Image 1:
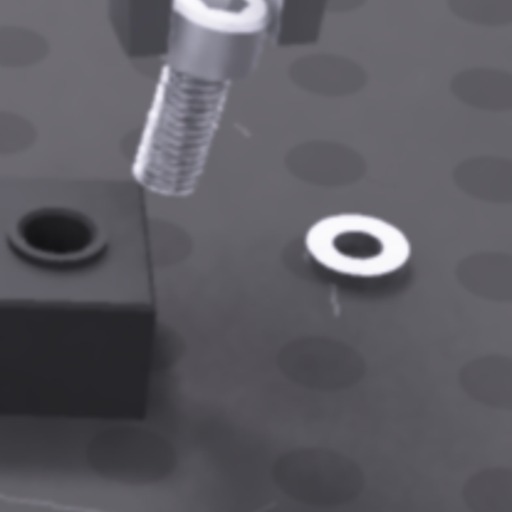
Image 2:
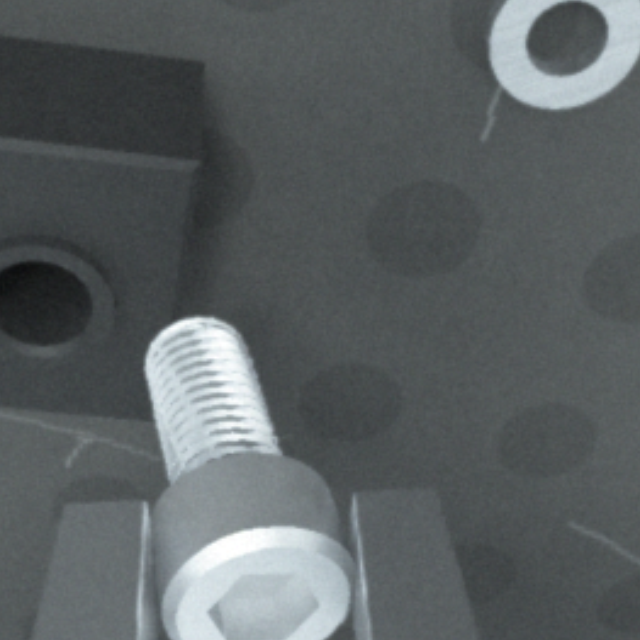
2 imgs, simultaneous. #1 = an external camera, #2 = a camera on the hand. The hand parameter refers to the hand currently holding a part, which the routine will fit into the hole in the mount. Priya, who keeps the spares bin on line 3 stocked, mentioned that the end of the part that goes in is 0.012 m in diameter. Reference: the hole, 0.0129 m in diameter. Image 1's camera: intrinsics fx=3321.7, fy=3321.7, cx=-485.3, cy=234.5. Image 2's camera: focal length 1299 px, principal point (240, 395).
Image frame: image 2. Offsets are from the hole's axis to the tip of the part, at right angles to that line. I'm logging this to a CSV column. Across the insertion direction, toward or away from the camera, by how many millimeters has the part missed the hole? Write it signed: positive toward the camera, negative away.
3.2

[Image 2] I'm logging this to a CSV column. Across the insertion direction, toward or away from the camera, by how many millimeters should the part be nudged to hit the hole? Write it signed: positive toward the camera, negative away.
-3.2

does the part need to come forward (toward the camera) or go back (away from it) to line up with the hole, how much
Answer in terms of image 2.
back, 3.2 mm

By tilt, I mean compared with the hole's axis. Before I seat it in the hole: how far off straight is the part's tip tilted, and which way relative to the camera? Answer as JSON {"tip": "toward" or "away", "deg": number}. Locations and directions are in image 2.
{"tip": "away", "deg": 2}

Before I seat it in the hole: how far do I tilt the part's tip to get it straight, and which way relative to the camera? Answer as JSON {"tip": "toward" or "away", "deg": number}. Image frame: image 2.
{"tip": "toward", "deg": 2}

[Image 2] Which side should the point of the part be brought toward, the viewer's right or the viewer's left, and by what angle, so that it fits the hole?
The viewer's right, 10°

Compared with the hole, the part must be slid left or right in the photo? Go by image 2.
Left

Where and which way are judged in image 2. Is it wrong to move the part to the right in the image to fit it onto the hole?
Yes

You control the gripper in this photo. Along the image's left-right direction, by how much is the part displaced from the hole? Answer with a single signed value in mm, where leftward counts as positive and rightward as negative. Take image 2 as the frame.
-18.7 mm
